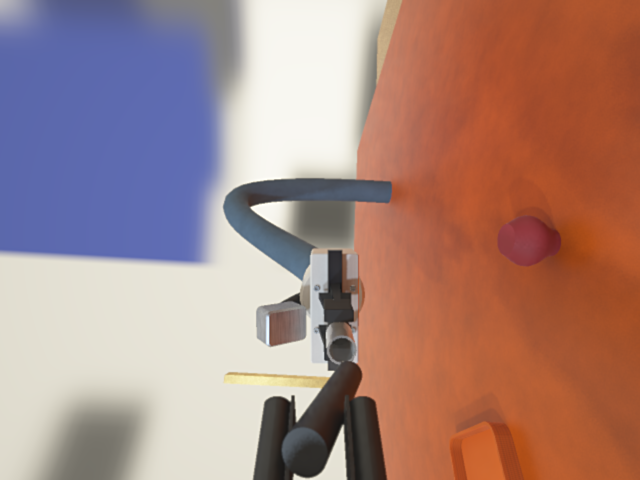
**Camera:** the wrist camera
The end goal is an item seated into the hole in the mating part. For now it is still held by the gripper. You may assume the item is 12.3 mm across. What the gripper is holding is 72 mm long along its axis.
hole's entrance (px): [341, 350]
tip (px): [349, 374]
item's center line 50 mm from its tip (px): [324, 418]
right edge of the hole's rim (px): [354, 347]
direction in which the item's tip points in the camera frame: [0.24, 0.10, 0.97]
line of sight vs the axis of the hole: 22°
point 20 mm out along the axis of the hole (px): [344, 365]
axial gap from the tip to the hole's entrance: 29.1 mm
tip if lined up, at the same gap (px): [345, 374]
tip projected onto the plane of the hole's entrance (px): [344, 350]
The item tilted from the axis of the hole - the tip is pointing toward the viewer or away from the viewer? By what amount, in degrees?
away, 12°
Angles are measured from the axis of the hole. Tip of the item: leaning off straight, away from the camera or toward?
Away
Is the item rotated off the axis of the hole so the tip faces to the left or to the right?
right
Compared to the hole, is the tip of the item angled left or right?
Right.
